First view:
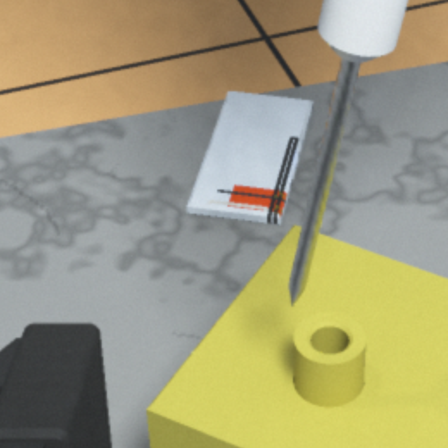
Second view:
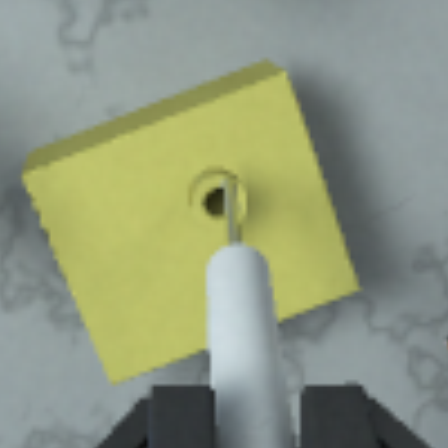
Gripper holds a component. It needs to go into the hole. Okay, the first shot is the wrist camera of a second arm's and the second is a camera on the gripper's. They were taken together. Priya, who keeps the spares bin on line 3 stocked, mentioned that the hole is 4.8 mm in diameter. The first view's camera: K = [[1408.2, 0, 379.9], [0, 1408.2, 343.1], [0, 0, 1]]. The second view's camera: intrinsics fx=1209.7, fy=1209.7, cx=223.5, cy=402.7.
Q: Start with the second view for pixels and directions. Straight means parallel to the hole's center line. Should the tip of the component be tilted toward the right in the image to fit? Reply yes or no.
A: no
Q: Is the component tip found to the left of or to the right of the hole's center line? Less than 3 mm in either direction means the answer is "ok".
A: ok
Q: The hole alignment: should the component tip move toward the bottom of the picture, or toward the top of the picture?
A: down
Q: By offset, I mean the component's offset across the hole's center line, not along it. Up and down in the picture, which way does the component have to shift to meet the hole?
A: Down
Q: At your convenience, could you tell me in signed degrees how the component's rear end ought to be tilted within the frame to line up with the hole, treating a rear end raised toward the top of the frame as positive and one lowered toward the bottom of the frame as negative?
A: +10°
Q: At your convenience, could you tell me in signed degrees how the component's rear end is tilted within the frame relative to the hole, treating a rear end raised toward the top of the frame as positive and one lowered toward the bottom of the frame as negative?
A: -10°
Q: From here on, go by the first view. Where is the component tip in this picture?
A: (292, 305)
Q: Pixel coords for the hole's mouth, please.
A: (330, 337)
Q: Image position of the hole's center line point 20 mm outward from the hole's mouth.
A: (333, 213)
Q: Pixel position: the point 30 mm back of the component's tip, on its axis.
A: (344, 86)
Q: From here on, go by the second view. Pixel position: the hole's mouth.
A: (219, 203)
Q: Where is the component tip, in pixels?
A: (228, 176)
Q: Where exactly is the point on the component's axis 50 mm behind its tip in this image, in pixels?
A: (242, 323)
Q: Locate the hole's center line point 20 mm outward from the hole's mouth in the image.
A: (233, 229)
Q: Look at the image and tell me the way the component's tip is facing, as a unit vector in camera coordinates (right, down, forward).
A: [-0.03, -0.50, 0.86]
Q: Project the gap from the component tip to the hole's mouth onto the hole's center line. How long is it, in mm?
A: 9 mm
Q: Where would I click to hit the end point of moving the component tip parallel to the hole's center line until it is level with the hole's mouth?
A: (222, 167)
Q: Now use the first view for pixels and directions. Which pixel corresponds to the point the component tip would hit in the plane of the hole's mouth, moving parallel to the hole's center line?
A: (292, 358)
